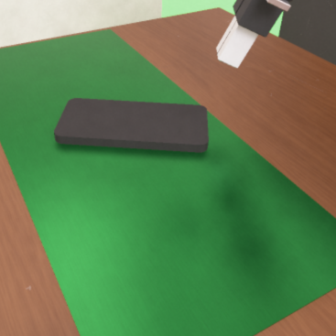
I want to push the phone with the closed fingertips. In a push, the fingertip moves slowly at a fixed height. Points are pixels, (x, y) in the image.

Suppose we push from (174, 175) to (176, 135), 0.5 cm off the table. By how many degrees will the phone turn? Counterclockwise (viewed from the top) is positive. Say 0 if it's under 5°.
18
